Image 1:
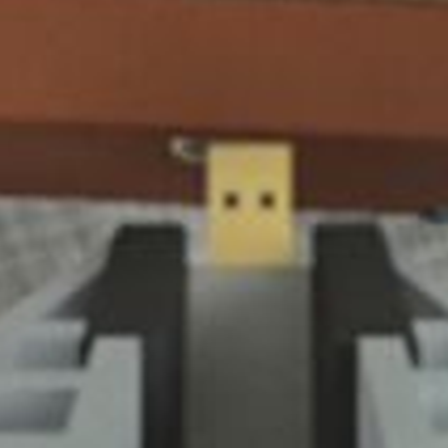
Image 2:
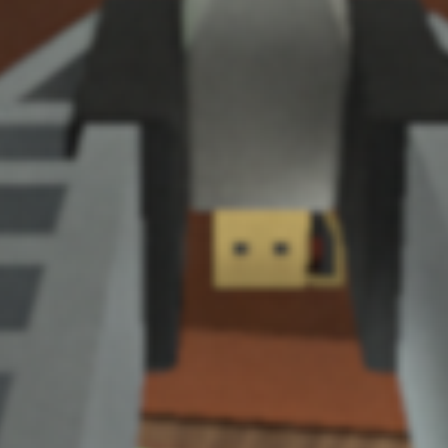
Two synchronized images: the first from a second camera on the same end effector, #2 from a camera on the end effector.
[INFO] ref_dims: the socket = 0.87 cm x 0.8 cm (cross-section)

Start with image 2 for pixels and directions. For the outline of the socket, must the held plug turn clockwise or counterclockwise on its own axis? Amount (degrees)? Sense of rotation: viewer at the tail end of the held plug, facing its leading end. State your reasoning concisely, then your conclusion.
Across its leading end, its midline runs from [215, 254] to [302, 254]
Matched to the socket, that would run from [215, 252] to [302, 257]
So it's rolled about 4° counterclockwise
Answer: Clockwise, 4°
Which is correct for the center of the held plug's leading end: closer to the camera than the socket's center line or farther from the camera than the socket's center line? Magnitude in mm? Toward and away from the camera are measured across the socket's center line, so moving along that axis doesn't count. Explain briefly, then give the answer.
Image 2: leading end at [258, 254], socket at [288, 240]
Image 1: leading end at [249, 150], socket at [222, 150]
Let g be the gap along the axis, d the offset away from image 2's camera, and s the offset to the right in image 2
s ≈ -2.6 mm
In image 2 it looks -1.7 mm out along the axis: 0.62 g + 0.78 d + 0.01 s = -1.7
In image 1 it looks -0.1 mm out along the axis: 0.98 g + 0.18 d - 0.01 s = -0.1
Solving: g = 0.3 mm, d = -2.4 mm
Answer: Closer, 2.4 mm
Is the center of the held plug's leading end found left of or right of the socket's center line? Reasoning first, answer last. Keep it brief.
Leading end at [258, 254], socket at [288, 240]
Gap along the axis ≈ 0.3 mm
Pushed straight in, it lands at [258, 256]
Its miss has a component of 28.0 px left
Scale that way ≈ 10.83 px/mm
Offset = 28.0 / 10.83 = 2.6 mm
Answer: Left
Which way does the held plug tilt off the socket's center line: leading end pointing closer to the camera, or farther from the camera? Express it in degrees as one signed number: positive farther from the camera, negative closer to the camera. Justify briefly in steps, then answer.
If it were straight, the held plug would be seen about 38° from end-on
It's seen about 37° from end-on
Its tail end leans 38 - 37 = 1° closer to the camera, so its leading end points farther from the camera
Answer: 1
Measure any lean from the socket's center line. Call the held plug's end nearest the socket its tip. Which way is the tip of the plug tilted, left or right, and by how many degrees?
Right, 2 degrees
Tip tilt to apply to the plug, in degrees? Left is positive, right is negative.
+2°
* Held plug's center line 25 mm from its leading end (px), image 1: [249, 404]
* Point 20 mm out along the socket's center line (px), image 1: [213, 348]
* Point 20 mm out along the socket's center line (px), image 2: [305, 89]
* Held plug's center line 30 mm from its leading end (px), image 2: [265, 14]
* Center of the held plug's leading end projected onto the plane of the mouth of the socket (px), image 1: [249, 147]
